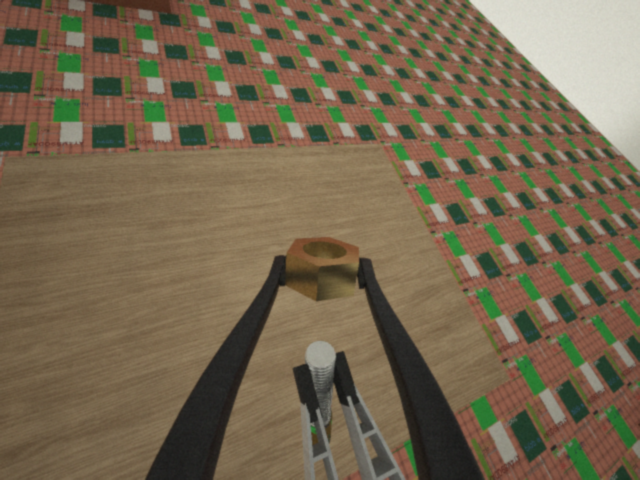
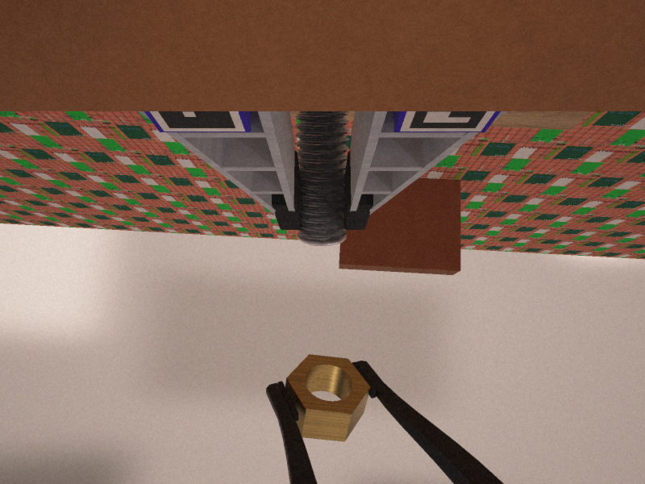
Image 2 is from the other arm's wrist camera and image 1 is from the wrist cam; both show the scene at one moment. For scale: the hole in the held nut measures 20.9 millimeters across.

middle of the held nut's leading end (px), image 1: (321, 281)
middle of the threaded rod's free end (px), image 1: (320, 353)
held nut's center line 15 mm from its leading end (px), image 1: (324, 253)
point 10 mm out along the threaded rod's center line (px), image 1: (320, 342)
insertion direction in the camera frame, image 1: [-0.02, 0.85, 0.52]
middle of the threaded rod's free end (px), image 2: (322, 238)
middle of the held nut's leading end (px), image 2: (328, 381)
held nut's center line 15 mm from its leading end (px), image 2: (324, 405)
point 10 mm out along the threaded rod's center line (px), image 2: (322, 261)
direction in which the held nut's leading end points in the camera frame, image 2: [0.14, -0.87, -0.48]
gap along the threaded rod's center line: 64.5 mm
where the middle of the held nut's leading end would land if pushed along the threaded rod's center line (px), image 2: (329, 242)
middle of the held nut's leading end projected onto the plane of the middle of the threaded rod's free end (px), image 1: (319, 361)

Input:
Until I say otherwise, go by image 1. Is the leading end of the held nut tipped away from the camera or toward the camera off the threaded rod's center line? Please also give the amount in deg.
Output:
toward, 11 degrees

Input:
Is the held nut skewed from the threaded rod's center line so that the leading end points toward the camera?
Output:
yes

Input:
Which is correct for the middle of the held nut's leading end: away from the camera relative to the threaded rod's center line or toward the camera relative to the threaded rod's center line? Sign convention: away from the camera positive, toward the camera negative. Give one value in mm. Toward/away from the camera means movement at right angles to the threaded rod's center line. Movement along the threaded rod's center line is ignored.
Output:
-6.0

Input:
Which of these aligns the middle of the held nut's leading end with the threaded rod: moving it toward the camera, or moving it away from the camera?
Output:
away

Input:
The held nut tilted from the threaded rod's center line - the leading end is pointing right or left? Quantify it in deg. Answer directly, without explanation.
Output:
left, 4 degrees

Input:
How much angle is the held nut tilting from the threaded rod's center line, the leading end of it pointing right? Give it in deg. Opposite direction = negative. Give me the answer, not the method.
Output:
-4

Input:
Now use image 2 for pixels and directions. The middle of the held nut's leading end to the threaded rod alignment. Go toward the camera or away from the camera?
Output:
away

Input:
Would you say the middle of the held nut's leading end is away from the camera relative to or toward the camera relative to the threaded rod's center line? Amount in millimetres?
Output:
toward, 5.3 mm
